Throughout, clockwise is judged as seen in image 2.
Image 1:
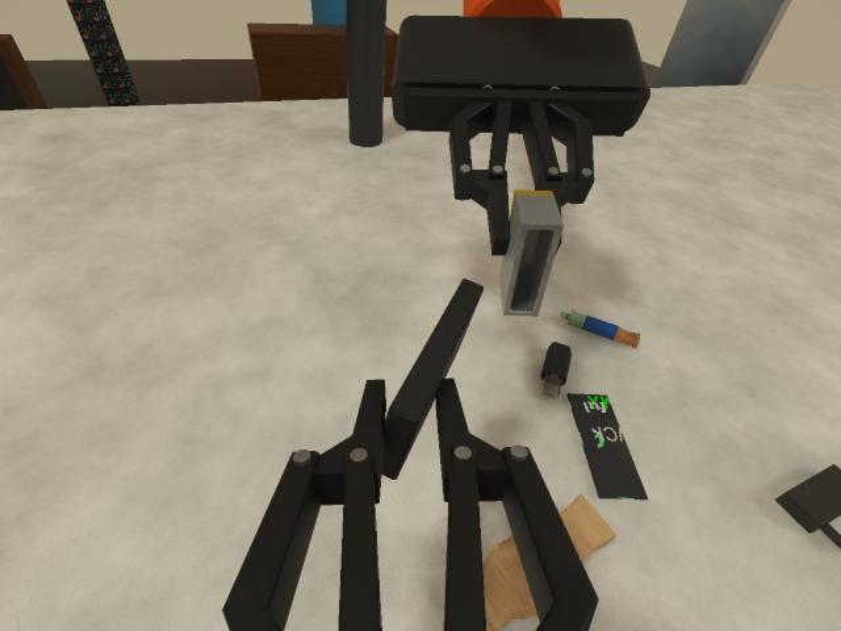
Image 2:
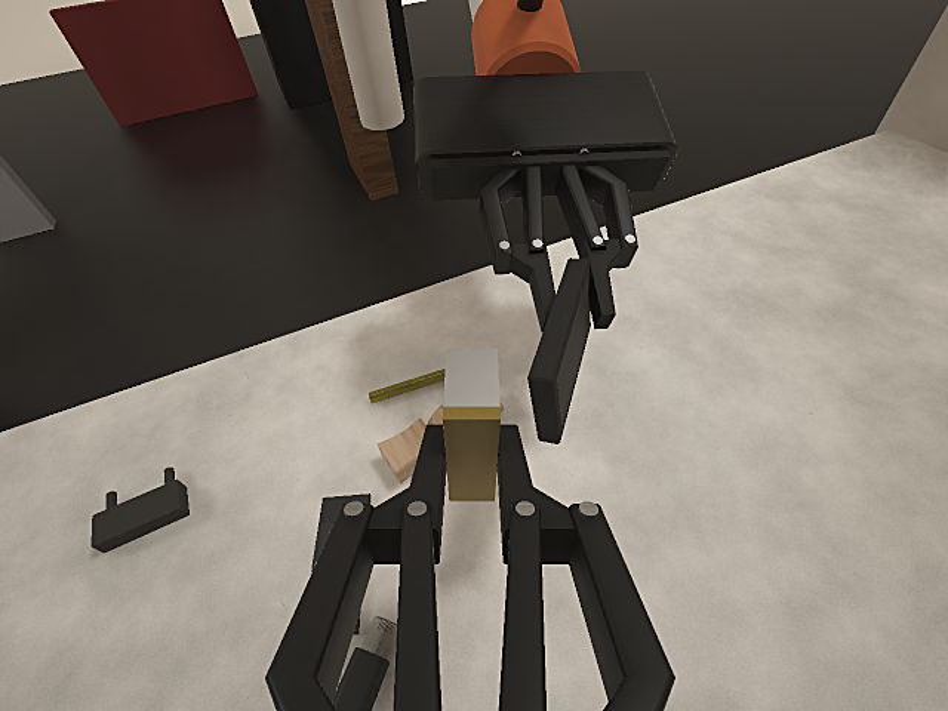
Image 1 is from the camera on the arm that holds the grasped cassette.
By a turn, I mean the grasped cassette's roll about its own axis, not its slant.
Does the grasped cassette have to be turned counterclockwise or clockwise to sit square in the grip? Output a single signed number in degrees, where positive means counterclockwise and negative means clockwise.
-12
